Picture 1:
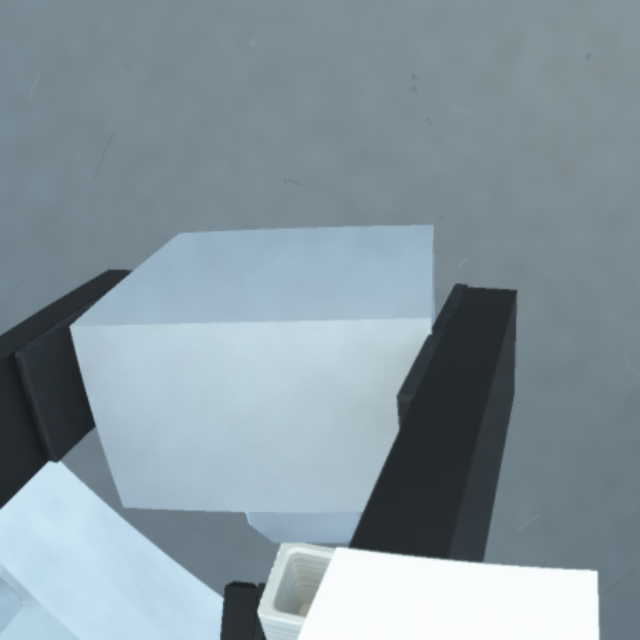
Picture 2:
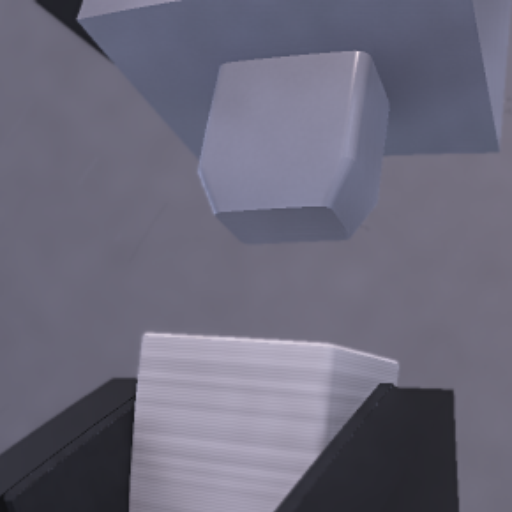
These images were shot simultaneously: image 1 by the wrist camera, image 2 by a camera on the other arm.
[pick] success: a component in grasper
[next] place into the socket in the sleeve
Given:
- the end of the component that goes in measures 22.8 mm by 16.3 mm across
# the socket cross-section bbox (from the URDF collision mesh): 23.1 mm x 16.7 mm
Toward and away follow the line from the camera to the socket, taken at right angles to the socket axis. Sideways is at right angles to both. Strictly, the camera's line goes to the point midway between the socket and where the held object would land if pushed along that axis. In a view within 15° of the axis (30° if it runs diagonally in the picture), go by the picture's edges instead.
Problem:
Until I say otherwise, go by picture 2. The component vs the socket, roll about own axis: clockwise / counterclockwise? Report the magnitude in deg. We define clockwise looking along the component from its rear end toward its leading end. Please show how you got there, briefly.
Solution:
Across its leading end, its midline runs from (228, 229) to (342, 223)
Matched to the socket, that would run from (232, 233) to (338, 219)
So it's rolled about 9° counterclockwise
Final answer: 9° counterclockwise
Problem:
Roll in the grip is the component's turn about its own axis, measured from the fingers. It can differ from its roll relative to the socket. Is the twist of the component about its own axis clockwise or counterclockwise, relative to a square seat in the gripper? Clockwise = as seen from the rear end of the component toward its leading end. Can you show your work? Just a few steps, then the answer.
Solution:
Across its leading end, its midline runs from (228, 229) to (342, 223)
Square in the fingers, that would run from (234, 234) to (337, 218)
So it's rolled about 12° counterclockwise
Final answer: counterclockwise
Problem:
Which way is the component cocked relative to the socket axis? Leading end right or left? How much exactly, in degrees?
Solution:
2° right
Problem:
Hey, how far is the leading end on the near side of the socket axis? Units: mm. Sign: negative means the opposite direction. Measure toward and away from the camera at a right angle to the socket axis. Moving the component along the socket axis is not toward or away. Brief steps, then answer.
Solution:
Picture 2: leading end at (283, 226), socket at (272, 347)
Picture 1: leading end at (313, 523), socket at (330, 586)
Let g be the gap along the axis, d the offset away from picture 2's camera, and s the offset to the right in picture 2
s ≈ -0.8 mm
In picture 2 it looks 16.4 mm out along the axis: 1.0 g - 0.07 d = 16.4
In picture 1 it looks 13.2 mm out along the axis: 0.58 g + 0.8 d + 0.16 s = 13.2
Solving: g = 16.7 mm, d = 4.5 mm
Final answer: -4.5
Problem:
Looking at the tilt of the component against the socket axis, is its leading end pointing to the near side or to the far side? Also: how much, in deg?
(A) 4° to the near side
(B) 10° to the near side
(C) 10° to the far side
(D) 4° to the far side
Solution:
B
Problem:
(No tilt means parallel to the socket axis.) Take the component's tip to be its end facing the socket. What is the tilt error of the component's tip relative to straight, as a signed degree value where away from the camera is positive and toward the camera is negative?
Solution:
-10°
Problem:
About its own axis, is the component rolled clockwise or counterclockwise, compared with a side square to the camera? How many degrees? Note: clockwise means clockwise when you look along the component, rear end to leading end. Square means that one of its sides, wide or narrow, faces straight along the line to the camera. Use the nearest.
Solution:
22° clockwise
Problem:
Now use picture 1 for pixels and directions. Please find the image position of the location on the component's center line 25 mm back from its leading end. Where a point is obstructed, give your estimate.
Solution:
(293, 418)
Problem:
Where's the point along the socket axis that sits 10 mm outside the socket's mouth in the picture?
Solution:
(326, 559)
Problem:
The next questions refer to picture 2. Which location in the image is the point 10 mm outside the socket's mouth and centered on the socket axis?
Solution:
(282, 270)
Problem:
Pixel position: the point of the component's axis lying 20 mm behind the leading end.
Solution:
(303, 99)
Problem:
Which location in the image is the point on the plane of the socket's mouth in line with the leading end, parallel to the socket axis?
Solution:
(267, 348)
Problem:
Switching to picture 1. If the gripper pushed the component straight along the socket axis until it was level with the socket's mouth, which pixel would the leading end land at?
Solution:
(321, 571)
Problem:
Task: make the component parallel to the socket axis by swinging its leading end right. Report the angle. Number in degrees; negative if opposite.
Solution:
-3
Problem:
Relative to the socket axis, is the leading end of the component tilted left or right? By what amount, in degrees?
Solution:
3° right
